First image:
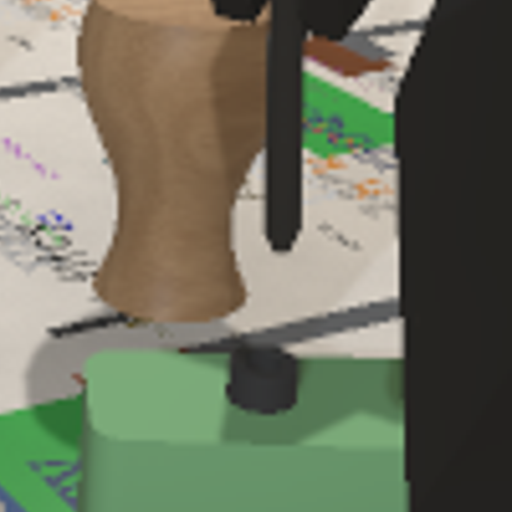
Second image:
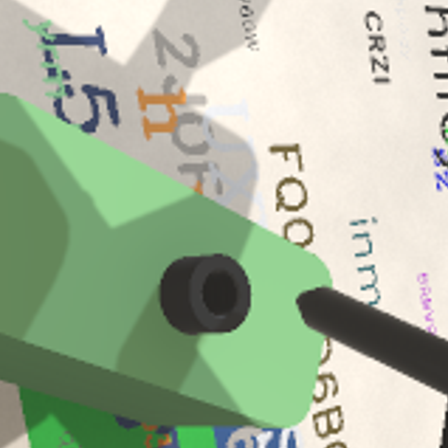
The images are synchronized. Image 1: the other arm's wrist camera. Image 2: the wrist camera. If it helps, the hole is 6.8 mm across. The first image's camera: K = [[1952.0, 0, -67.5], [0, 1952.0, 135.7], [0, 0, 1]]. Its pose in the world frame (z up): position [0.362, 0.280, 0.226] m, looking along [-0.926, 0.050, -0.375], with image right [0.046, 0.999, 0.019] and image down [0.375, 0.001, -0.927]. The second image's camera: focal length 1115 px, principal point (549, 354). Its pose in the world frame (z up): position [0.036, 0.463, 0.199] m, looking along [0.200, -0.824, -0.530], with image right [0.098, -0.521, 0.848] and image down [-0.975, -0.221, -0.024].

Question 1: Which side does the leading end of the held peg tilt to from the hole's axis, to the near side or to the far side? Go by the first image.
Near side
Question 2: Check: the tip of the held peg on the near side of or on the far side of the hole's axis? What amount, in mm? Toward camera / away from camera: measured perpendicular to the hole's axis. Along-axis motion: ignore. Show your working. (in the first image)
The first image: leading end at (281, 253), hole at (264, 361)
The second image: leading end at (303, 300), hole at (221, 293)
Let g be the gap along the axis, d the offset away from the first image's camera, and s the offset to the right in the first image
s ≈ 1.1 mm
In the first image it looks 18.1 mm out along the axis: 0.88 g + 0.47 d = 18.1
In the second image it looks 1.8 mm across the axis (down is positive): 0.84 d - 0.54 s = 1.8
Solving: g = 19.0 mm, d = 2.8 mm
=> Far side, 2.8 mm
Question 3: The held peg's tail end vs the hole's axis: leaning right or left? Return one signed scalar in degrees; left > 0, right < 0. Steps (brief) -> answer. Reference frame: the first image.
Leading end at (281, 253)
30 mm back along its center line: (285, 72)
If it were straight, that would be at (297, 83)
The difference has a component of 12.8 px left
At about 6.23 px/mm, that's 12.8 / 6.23 = 2.1 mm
Its tail end leans asin(2.1 / 30) = 4° that way, so its leading end points right
=> 4
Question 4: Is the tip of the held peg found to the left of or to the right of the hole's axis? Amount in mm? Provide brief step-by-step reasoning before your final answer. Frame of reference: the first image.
Leading end at (281, 253), hole at (264, 361)
Gap along the axis ≈ 19.0 mm
Pushed straight in, it lands at (271, 354)
Its miss has a component of 6.5 px right
Scale that way ≈ 6.01 px/mm
Offset = 6.5 / 6.01 = 1.1 mm
=> Right, 1.1 mm
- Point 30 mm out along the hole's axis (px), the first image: (279, 198)
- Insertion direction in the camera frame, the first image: [-0.02, 0.93, 0.37]
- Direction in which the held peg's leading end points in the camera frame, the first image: [-0.02, 1.00, 0.02]
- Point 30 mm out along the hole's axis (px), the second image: (374, 282)
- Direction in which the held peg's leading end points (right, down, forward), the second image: [-0.75, -0.32, 0.58]
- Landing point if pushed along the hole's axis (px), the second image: (209, 306)
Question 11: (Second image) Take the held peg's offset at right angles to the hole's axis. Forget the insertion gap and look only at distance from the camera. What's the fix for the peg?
Move it away from the camera.
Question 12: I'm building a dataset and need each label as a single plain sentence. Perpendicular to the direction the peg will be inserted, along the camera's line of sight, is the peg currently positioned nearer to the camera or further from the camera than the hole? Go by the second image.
It is positioned nearer to the camera.
